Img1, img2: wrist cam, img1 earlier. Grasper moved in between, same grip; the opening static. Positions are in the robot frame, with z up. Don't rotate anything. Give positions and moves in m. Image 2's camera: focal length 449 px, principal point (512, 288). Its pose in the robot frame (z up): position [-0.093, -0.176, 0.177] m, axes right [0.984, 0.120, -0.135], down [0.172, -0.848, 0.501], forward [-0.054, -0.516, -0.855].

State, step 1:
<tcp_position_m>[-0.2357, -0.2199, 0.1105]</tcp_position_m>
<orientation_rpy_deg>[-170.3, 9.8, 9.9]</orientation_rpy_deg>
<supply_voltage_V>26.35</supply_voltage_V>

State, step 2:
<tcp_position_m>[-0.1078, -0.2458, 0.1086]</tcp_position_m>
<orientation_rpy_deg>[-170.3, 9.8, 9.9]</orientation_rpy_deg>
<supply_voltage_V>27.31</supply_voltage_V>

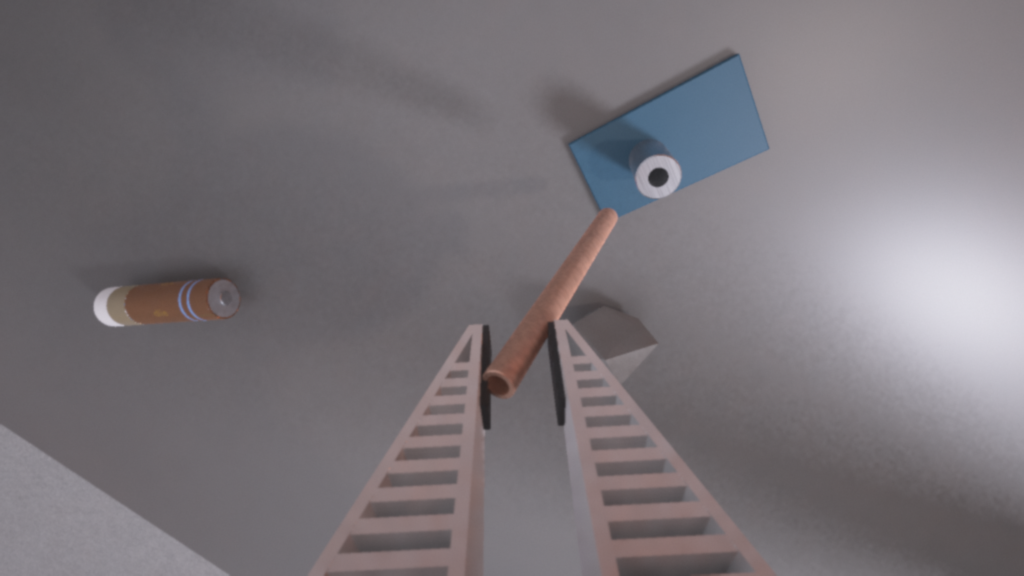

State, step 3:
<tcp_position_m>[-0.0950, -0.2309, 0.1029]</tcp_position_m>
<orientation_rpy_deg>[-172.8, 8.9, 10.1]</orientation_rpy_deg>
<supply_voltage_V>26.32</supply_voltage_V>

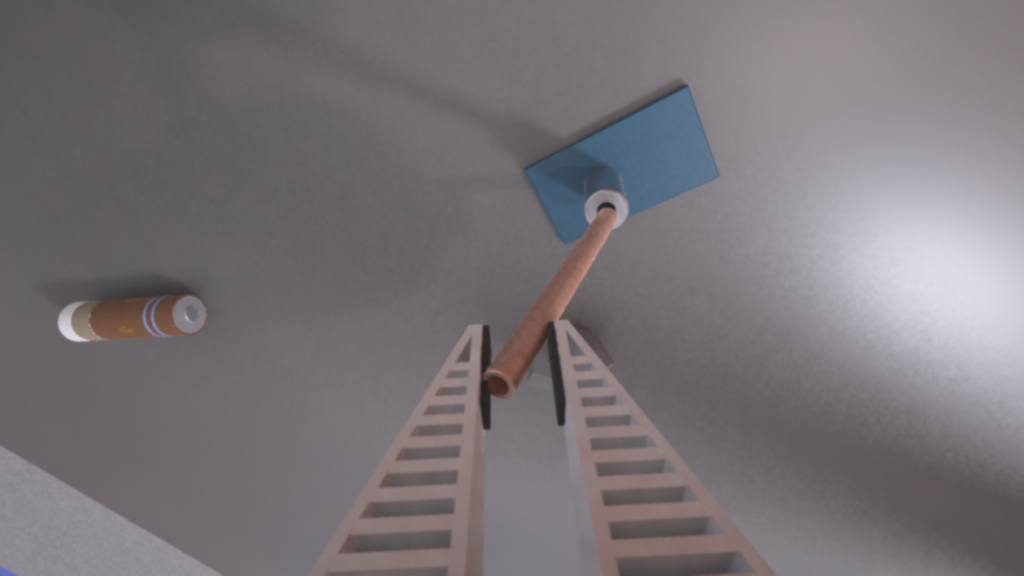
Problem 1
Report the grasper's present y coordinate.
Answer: -0.2309 m
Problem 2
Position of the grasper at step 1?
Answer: [-0.2357, -0.2199, 0.1105]
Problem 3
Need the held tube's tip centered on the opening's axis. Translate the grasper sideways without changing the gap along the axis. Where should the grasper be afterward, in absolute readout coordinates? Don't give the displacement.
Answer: [-0.0949, -0.2318, 0.1029]
